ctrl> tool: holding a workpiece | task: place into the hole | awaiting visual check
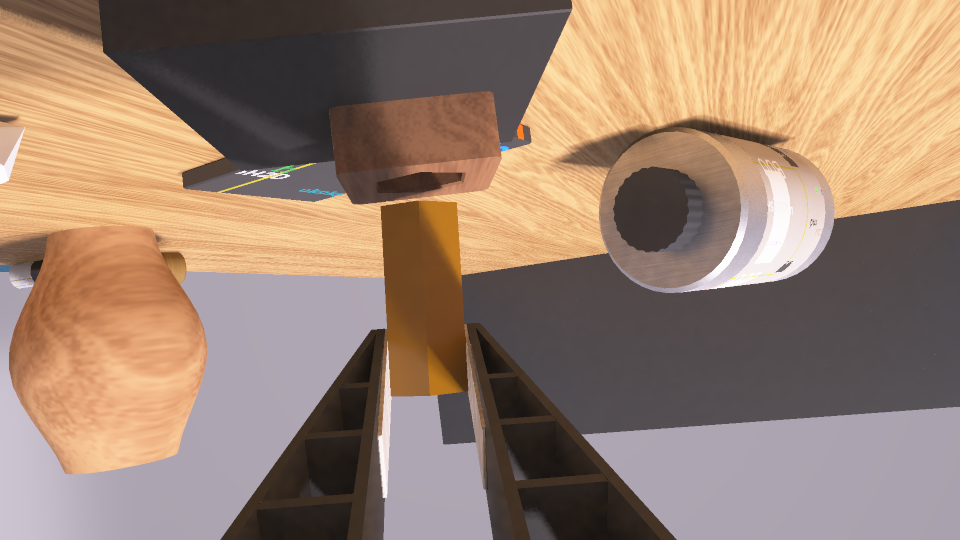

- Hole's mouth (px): (420, 183)
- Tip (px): (419, 207)
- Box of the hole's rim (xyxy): [377, 172, 463, 192]
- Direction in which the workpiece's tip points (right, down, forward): [-0.06, -1.00, 0.08]
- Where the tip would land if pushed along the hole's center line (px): (416, 186)
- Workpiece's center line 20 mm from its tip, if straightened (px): (430, 299)
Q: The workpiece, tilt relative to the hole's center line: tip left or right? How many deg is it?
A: 4 deg right
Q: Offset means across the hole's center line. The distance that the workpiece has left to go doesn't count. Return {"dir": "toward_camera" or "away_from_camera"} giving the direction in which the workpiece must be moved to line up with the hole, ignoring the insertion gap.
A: {"dir": "toward_camera"}
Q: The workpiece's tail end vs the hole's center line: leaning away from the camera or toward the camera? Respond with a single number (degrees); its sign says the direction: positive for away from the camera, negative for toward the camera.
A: 0
